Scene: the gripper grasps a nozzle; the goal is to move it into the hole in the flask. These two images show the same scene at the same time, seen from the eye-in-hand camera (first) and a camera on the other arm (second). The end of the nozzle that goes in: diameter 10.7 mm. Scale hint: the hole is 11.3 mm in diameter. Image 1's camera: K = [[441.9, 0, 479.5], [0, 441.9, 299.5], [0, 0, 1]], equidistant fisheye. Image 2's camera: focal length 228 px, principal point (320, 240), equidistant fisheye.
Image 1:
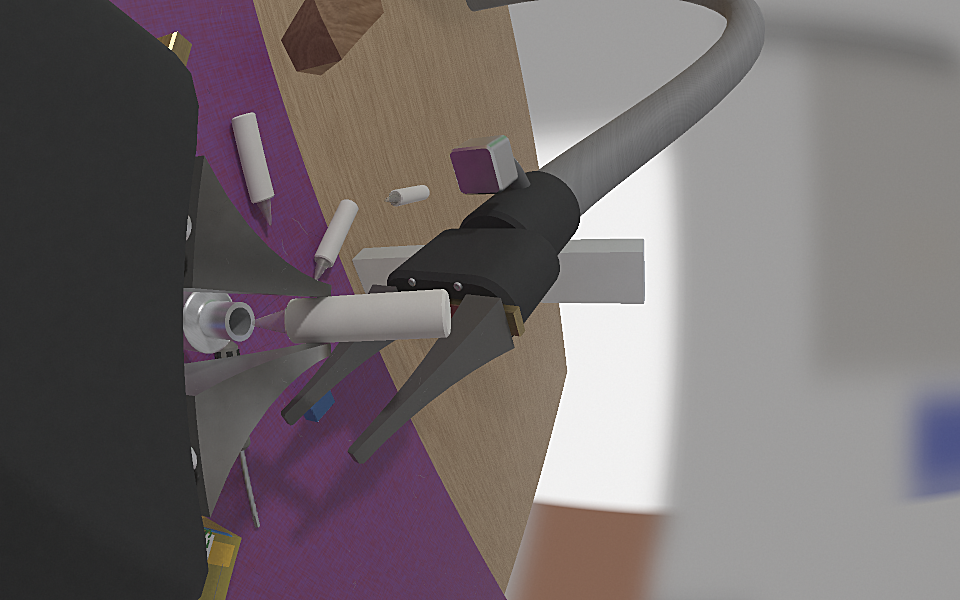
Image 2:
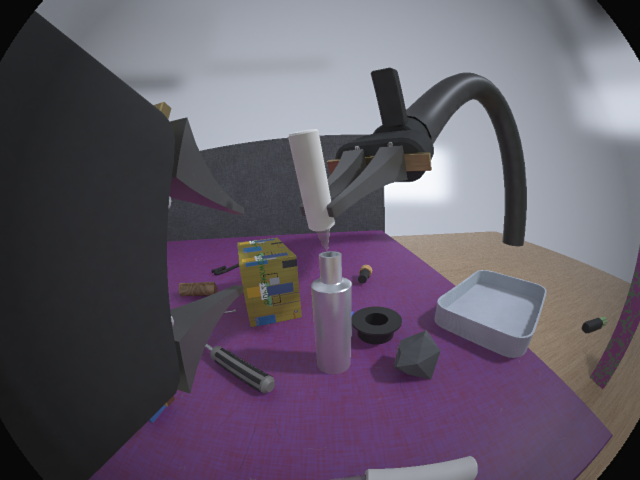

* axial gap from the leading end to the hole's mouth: 4.4 mm
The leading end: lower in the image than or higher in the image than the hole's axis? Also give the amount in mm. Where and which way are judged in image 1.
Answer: 0.2 mm lower
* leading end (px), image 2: (326, 249)
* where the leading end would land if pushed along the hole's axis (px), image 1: (246, 322)
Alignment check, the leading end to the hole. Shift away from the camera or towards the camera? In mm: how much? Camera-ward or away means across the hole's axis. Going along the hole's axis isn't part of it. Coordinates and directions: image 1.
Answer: 3.4 mm towards
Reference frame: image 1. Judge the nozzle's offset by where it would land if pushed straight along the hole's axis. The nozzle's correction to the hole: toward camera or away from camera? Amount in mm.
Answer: Toward camera, 3.4 mm.
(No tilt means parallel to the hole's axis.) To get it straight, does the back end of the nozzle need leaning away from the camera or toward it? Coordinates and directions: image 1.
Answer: Toward the camera
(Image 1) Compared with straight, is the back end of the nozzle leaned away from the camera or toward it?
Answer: Away from the camera
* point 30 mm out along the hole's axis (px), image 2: (328, 210)
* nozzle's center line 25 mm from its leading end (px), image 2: (319, 215)
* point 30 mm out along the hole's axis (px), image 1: (291, 325)
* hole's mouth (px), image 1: (240, 321)
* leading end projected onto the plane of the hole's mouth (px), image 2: (326, 255)
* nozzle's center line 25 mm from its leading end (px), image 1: (309, 320)
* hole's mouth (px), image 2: (330, 254)
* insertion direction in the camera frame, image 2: [0.05, 0.97, 0.22]
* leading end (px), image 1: (253, 323)
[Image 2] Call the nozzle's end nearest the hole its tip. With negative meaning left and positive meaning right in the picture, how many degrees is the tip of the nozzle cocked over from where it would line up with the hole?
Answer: 7°
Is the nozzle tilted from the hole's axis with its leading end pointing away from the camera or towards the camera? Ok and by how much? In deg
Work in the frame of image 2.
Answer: 18 deg away
